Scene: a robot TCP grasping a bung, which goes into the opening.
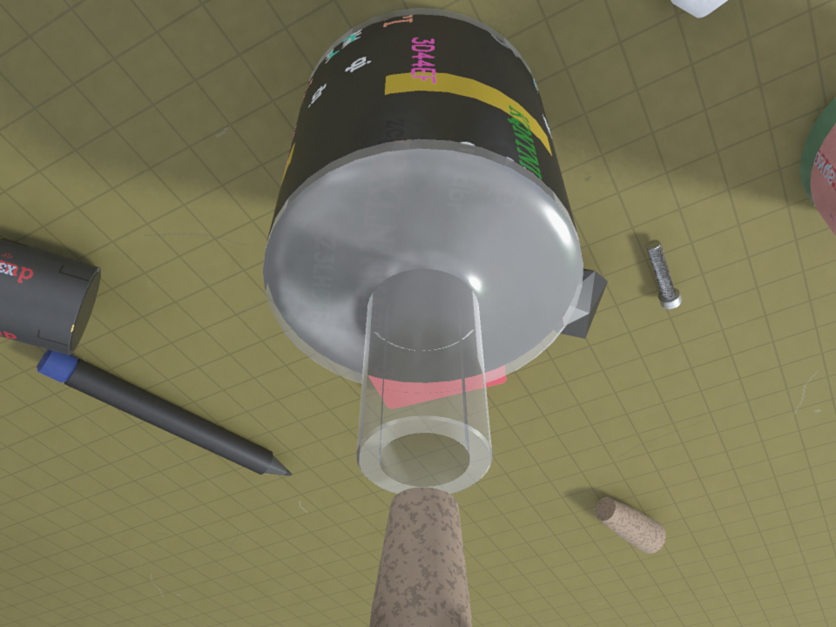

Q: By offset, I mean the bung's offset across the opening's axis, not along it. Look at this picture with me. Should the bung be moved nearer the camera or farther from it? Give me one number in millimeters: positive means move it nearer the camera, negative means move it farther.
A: +2.6 mm

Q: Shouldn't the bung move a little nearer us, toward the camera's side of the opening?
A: Yes

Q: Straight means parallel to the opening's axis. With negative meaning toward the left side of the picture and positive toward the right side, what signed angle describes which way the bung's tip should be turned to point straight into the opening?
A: -2°

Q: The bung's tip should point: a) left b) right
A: a
